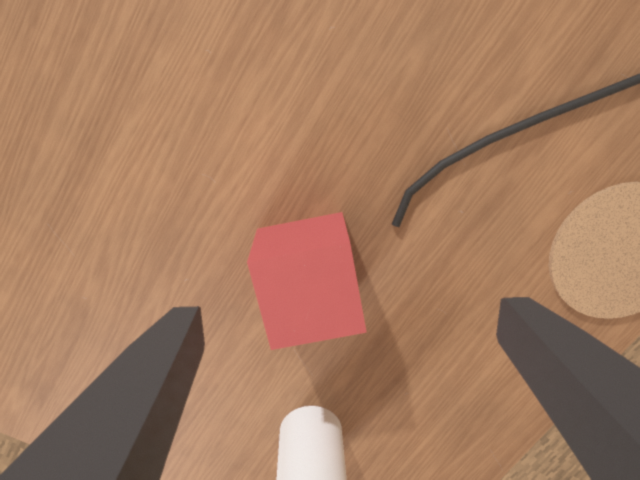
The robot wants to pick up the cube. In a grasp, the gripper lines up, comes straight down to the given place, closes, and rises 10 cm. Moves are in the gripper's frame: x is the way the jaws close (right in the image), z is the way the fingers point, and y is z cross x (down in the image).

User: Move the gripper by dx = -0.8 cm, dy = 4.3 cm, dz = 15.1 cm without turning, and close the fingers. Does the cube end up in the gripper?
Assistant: Yes.

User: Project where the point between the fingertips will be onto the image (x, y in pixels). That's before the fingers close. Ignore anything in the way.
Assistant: [312, 255]

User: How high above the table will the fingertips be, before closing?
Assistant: 2.0 cm
